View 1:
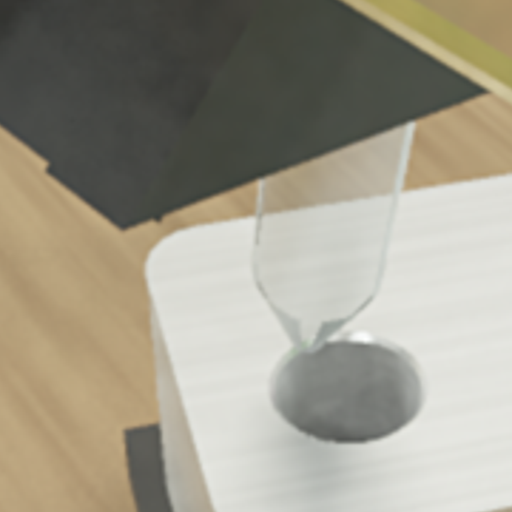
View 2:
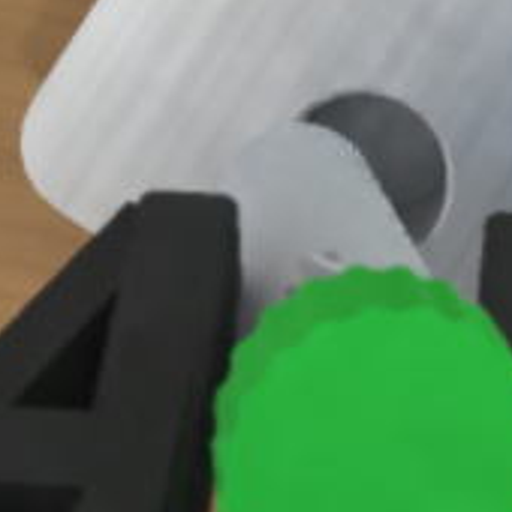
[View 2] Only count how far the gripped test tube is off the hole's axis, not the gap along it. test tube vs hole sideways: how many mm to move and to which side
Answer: 5.7 mm, right
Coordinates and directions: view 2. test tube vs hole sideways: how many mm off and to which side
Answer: 5.7 mm, left
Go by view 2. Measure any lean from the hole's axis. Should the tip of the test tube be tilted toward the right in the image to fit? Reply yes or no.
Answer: yes
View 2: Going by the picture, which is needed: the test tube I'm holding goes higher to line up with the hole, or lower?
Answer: lower
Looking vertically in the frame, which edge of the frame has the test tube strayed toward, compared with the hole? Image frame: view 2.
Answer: The top edge
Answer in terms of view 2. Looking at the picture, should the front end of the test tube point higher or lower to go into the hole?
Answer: lower
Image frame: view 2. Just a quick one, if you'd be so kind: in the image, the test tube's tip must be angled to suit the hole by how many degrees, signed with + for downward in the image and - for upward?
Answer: +3°
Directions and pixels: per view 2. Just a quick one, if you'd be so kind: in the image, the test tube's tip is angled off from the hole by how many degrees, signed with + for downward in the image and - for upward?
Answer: -3°
